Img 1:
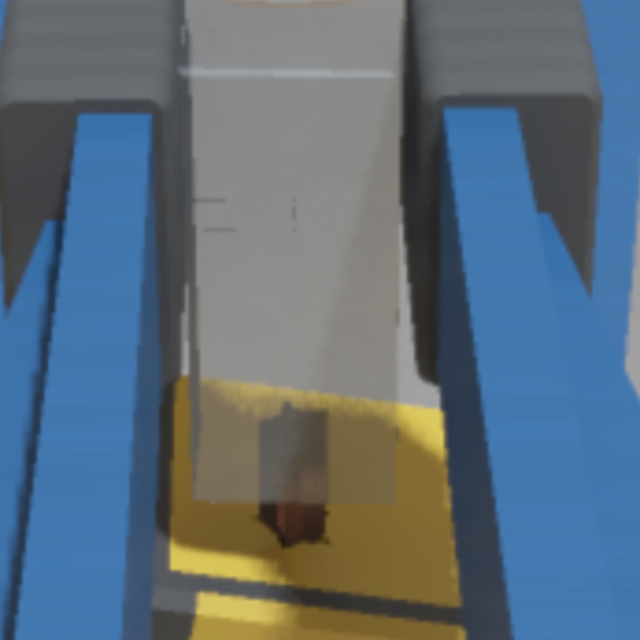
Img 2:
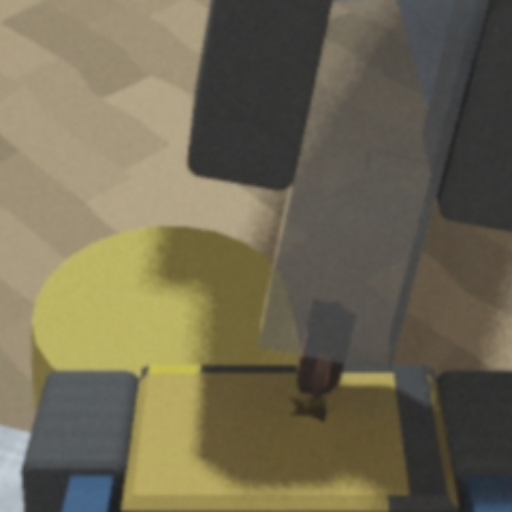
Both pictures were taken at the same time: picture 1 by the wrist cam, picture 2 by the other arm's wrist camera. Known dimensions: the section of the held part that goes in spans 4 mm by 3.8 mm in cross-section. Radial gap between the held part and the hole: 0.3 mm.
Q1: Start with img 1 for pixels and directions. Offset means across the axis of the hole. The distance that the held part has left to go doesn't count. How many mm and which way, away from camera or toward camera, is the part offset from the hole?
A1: 1.7 mm toward the camera.
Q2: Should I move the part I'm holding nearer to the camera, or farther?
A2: I should move it farther.
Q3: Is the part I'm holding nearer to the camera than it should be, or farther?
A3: It's nearer than it should be.
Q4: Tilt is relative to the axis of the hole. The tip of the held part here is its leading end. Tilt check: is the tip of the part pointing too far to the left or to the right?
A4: right
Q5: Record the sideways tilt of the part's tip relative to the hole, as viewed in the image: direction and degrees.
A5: Right, 11°
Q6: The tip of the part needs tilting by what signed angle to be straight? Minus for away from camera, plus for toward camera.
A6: +2°
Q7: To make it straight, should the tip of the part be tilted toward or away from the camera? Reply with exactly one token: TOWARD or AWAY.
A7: TOWARD
